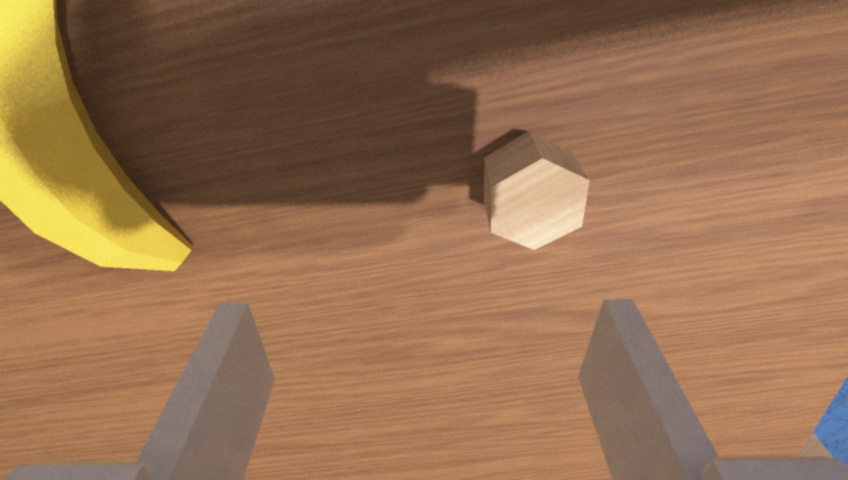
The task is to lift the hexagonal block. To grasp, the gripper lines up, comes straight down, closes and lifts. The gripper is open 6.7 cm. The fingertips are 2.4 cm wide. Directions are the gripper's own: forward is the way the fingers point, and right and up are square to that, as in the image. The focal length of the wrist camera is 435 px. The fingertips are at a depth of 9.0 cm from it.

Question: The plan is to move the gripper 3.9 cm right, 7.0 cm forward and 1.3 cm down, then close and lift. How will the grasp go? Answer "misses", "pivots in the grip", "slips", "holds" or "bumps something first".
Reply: holds

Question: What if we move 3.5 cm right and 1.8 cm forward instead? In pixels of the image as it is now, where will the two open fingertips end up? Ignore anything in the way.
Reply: (430, 280) and (710, 277)
